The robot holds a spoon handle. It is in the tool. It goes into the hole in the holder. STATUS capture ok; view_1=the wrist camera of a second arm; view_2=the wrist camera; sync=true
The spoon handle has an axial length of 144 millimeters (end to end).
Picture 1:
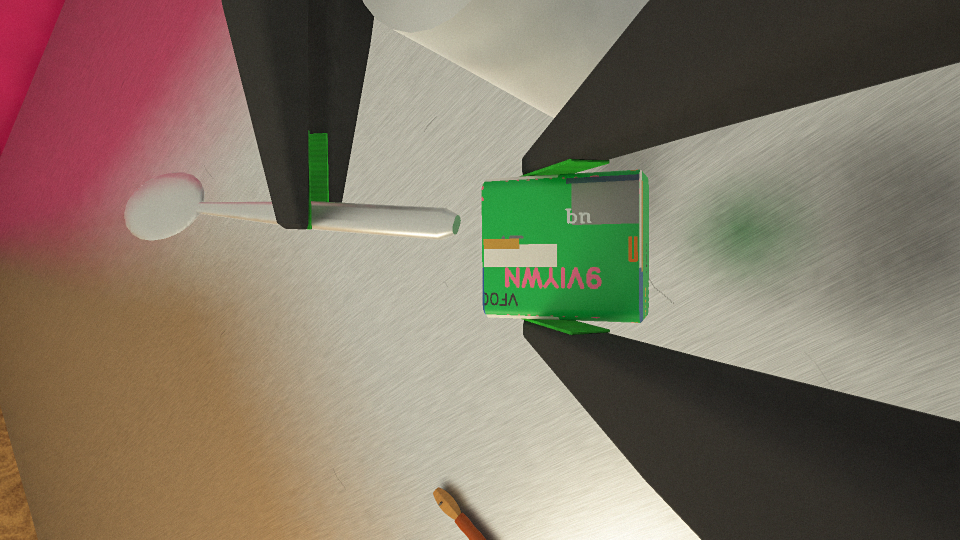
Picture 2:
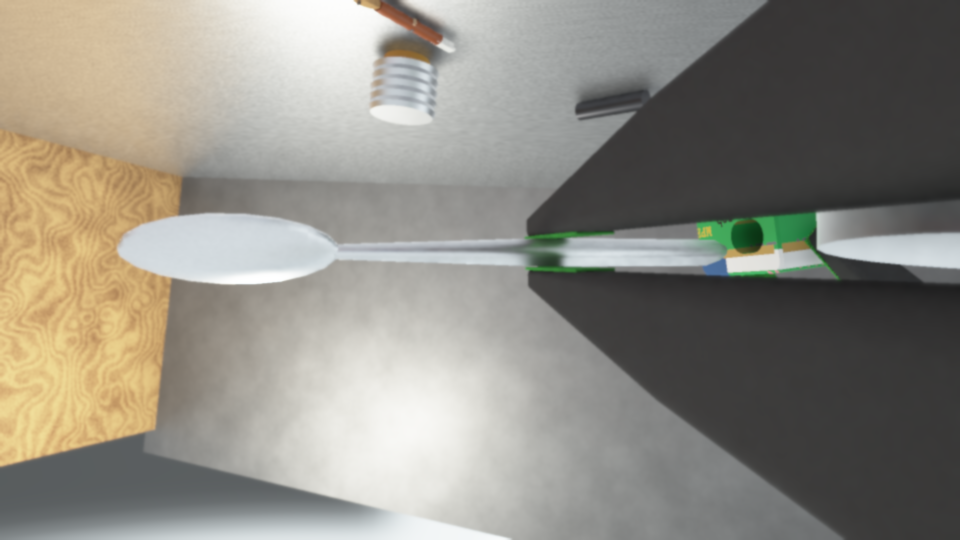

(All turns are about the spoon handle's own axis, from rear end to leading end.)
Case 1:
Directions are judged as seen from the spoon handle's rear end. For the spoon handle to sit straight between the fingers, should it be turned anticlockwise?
no
